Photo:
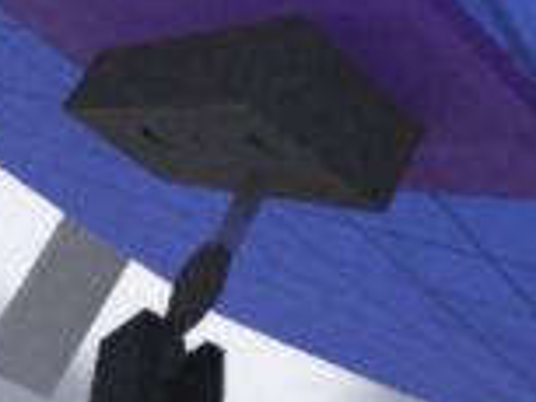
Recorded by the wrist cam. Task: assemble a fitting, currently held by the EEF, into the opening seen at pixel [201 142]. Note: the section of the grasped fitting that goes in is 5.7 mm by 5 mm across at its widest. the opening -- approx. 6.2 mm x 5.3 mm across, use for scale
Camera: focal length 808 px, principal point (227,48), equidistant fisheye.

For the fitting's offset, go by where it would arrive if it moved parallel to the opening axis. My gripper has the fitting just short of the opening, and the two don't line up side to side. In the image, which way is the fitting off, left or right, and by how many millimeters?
Right, 11.9 mm
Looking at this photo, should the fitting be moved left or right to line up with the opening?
It should be moved left.
